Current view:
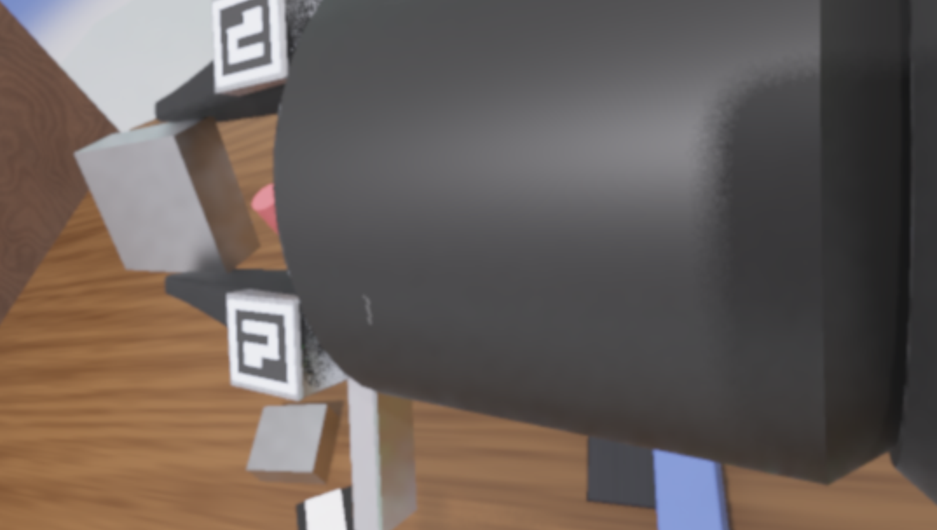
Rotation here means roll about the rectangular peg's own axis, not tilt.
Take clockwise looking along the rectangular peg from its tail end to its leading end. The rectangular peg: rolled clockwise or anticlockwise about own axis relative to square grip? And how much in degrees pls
Anticlockwise, 23.6 degrees

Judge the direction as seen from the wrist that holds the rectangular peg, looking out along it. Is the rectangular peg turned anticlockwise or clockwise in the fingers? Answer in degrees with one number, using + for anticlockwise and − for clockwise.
+23.6
